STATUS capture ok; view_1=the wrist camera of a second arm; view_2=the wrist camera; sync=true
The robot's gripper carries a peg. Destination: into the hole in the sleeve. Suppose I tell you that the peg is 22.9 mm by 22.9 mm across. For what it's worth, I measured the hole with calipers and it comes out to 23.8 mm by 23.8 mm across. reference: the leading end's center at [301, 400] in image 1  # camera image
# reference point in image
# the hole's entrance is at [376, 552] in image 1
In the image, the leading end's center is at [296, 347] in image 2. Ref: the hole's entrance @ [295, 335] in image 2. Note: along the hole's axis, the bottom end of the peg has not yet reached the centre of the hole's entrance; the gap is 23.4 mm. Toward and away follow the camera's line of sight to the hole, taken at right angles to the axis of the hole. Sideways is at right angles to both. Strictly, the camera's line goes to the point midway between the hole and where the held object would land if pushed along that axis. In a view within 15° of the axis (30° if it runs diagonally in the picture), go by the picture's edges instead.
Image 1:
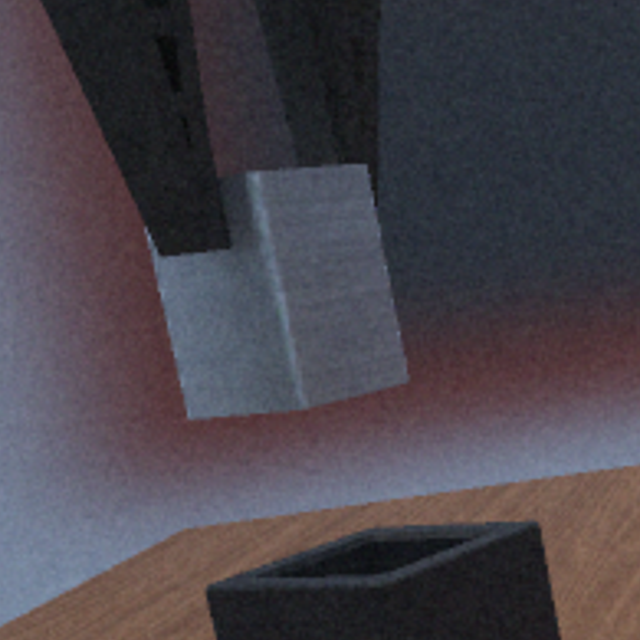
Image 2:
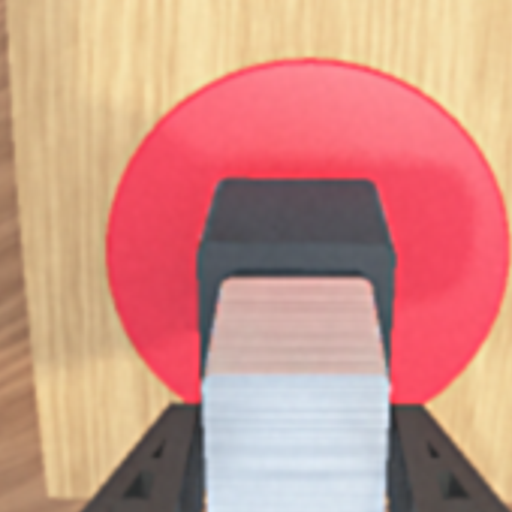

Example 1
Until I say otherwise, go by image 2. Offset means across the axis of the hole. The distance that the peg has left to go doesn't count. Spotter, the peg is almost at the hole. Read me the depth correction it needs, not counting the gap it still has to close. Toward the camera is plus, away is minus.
-8.5 mm
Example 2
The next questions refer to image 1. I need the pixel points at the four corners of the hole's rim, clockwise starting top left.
[256, 576], [372, 534], [492, 530], [381, 573]
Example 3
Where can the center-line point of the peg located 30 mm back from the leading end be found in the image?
[257, 194]
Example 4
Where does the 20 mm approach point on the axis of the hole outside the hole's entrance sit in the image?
[349, 419]
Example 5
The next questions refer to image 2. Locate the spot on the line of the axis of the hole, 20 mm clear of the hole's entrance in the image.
[295, 386]
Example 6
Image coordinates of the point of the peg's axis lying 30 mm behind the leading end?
[295, 445]
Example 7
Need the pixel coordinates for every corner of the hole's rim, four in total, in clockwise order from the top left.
[228, 273], [364, 274], [359, 394], [230, 393]
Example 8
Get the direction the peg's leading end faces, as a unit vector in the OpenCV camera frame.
[0.00, -0.34, 0.94]
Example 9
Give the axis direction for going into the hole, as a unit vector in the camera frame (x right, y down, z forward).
[0.00, -0.34, 0.94]
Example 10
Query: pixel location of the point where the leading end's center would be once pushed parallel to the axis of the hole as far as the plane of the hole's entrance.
[296, 292]
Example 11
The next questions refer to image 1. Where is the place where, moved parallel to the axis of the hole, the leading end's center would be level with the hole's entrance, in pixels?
[333, 554]
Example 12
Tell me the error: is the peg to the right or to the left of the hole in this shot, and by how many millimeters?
To the left, 6.0 millimeters
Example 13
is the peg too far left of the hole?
yes
